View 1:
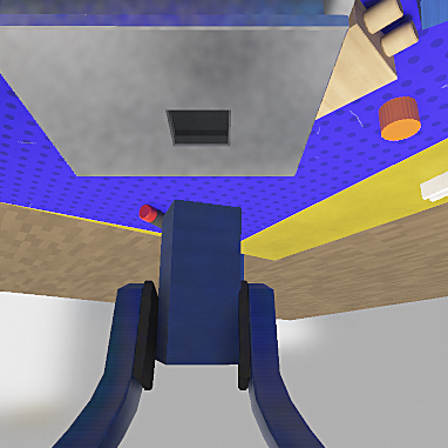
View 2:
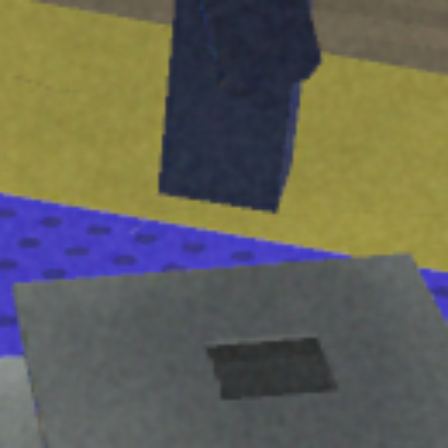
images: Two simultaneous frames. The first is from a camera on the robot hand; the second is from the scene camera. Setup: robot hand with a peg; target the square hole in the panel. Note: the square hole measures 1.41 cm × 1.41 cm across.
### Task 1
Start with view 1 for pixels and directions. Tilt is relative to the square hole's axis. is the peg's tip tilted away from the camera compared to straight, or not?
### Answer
no
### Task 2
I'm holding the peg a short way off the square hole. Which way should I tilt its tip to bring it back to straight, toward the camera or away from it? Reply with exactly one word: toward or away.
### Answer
away
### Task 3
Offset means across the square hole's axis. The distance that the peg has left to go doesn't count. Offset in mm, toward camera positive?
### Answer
5.6 mm
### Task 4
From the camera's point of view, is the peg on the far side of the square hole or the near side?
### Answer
The near side
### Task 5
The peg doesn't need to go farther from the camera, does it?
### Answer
Yes, it does.
